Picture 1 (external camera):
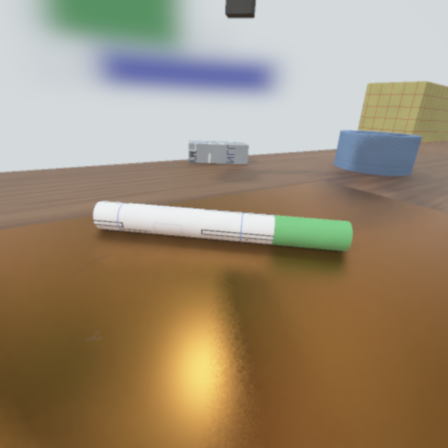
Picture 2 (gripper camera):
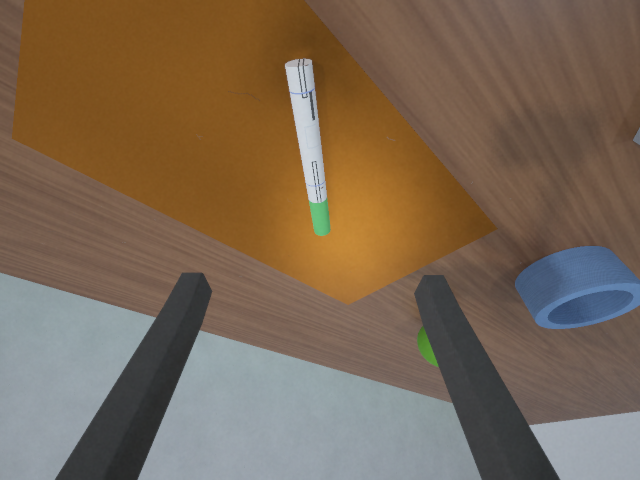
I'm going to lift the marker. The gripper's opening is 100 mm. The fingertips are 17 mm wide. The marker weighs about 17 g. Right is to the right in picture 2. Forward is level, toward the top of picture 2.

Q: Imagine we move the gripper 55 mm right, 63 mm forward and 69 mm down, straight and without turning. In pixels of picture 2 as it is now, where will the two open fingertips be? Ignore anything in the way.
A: (324, 86) and (530, 91)

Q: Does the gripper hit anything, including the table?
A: No.
